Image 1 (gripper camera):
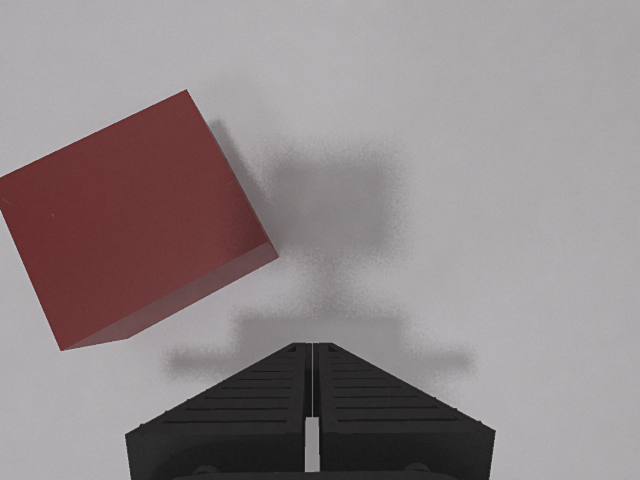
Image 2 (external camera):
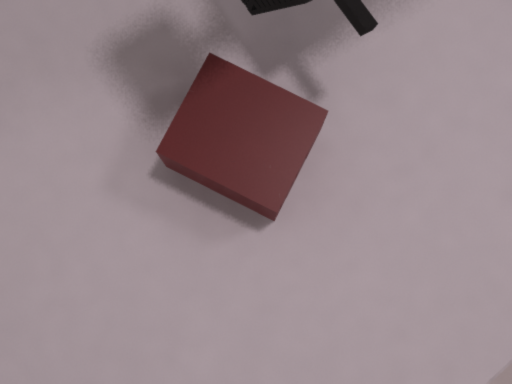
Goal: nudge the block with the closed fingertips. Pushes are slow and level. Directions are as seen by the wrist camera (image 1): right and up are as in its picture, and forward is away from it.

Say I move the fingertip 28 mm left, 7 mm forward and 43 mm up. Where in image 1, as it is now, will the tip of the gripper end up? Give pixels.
[228, 227]

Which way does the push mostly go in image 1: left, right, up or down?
up

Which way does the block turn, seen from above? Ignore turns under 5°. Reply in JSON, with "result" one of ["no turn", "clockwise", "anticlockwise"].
{"result": "anticlockwise"}
